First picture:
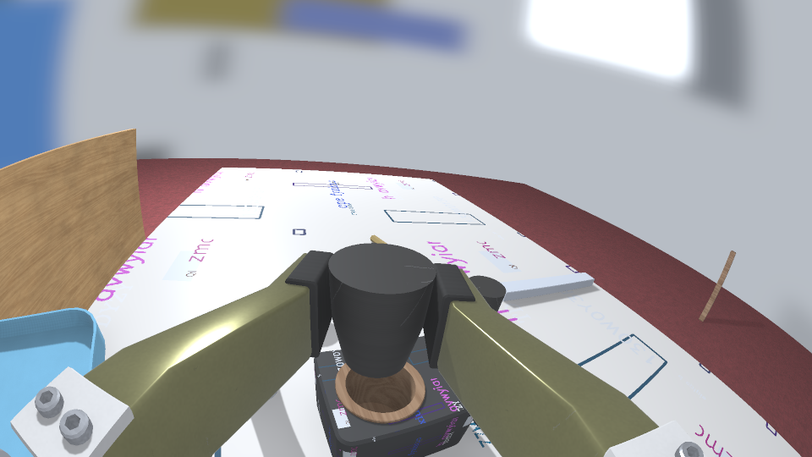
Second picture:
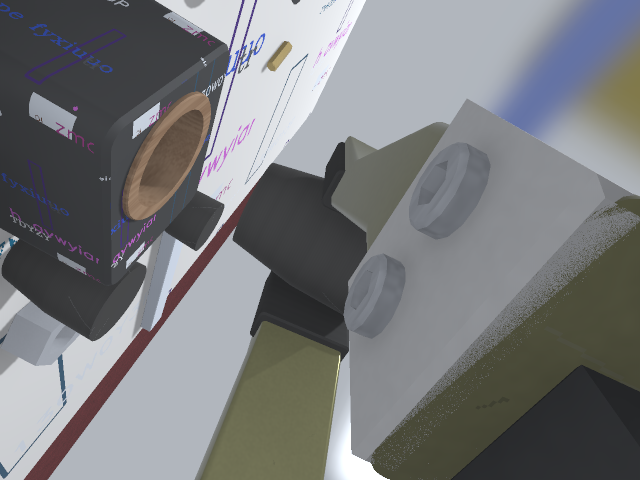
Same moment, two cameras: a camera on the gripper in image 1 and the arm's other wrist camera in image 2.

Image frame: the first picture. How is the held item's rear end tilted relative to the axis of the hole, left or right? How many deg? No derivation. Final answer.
2.8° left
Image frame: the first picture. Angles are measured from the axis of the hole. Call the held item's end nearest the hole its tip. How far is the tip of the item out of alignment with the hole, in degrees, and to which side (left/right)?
2.8 degrees, right
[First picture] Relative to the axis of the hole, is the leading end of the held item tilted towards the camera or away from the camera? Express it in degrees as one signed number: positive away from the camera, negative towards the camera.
-1.0
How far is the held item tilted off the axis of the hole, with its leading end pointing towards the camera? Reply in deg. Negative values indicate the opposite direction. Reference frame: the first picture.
+1.0
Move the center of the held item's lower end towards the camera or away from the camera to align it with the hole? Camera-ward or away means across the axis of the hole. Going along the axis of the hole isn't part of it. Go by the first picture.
Away
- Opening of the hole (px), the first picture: [380, 384]
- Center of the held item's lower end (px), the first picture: [375, 354]
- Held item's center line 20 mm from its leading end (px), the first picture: [378, 314]
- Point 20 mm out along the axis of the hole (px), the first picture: [385, 356]
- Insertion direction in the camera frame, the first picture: [-0.16, 0.92, 0.35]
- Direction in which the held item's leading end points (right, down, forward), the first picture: [-0.11, 0.94, 0.34]
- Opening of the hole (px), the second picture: [173, 159]
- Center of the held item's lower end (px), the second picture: [253, 202]
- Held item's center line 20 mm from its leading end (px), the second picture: [316, 234]
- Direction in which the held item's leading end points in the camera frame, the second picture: [-0.89, -0.46, -0.08]
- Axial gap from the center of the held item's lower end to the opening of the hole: 27.8 mm
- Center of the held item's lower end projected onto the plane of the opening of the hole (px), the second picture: [165, 151]
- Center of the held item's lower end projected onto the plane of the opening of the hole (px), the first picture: [369, 395]
